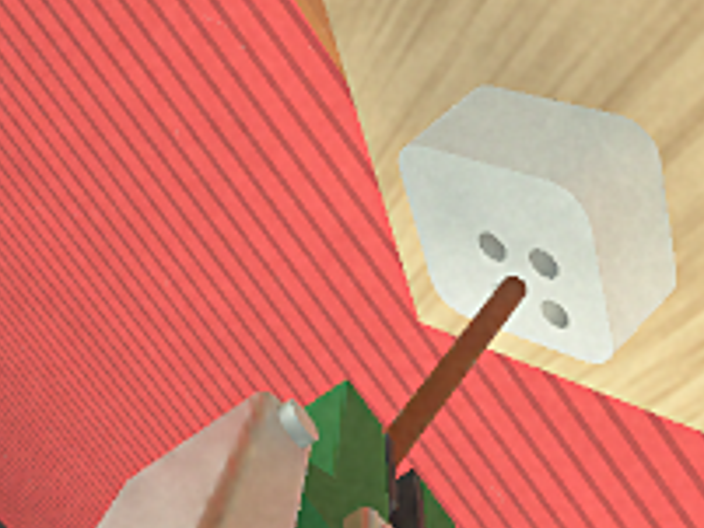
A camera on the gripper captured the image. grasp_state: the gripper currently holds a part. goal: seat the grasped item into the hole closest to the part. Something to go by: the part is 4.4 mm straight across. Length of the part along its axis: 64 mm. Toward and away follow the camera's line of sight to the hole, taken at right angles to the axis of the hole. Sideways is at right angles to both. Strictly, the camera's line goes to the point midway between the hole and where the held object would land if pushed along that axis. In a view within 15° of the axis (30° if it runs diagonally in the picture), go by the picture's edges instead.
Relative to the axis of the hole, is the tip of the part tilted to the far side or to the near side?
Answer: far side

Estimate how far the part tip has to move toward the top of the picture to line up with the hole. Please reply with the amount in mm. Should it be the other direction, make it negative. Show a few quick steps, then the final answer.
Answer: Tip at [514, 287], hole at [543, 264]
Gap along the axis ≈ 7.7 mm
Pushed straight in, it lands at [543, 260]
Its miss has a component of 3.4 px toward the top of the picture
Scale that way ≈ 6.17 px/mm
Offset = 3.4 / 6.17 = 0.6 mm
Answer: -0.6

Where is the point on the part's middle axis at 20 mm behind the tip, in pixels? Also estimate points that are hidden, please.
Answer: [461, 356]

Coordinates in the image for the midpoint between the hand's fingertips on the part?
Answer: [361, 481]

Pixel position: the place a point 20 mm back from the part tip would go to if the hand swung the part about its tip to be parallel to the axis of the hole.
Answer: [435, 364]
